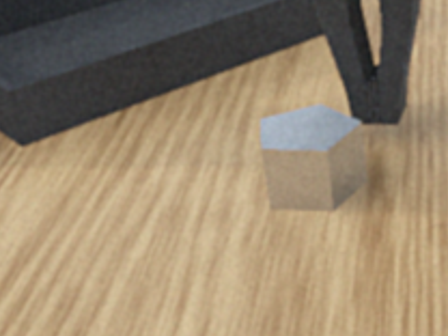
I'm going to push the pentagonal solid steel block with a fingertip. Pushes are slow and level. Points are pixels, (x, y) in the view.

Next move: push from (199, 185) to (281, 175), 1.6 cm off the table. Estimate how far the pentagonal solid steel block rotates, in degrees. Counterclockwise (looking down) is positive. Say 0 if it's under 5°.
31
